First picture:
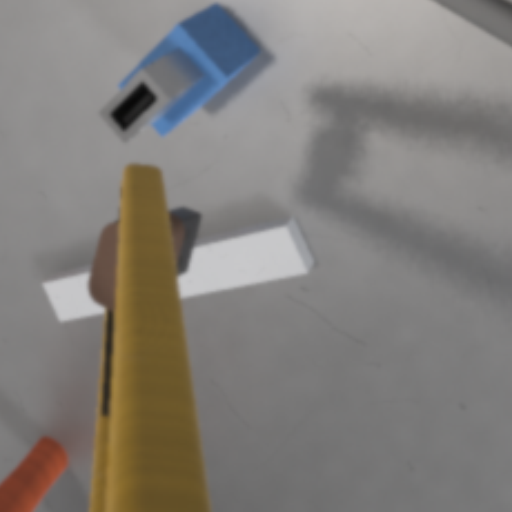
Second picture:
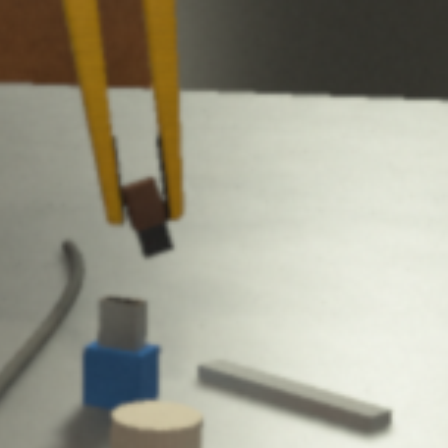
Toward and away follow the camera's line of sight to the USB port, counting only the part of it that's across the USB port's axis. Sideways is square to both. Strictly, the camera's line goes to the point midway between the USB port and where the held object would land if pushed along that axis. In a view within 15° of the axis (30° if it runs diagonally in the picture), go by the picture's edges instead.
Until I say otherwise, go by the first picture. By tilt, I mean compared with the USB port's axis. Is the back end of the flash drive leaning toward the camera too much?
Yes
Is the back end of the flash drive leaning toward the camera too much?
Yes
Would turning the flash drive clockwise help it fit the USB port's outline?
Yes.
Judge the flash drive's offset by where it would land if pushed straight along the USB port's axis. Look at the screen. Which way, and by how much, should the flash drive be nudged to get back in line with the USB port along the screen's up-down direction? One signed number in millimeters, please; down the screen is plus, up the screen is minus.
-27.1 mm
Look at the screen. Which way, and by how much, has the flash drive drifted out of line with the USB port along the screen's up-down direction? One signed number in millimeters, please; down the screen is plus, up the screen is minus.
+27.1 mm
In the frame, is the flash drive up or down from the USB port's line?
It's down from the line in the frame.
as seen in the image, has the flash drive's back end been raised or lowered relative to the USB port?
it's been raised.
